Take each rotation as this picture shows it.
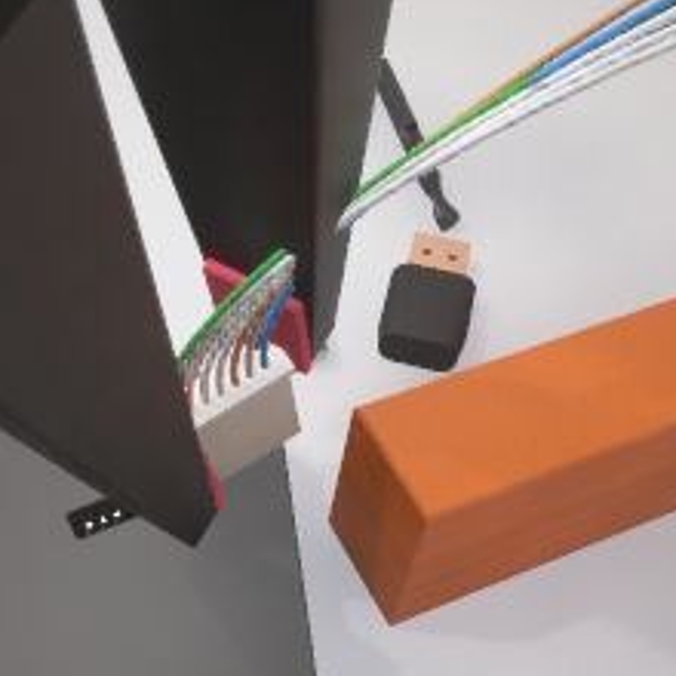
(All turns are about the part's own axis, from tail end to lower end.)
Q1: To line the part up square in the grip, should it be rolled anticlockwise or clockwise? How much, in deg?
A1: 27 degrees anticlockwise
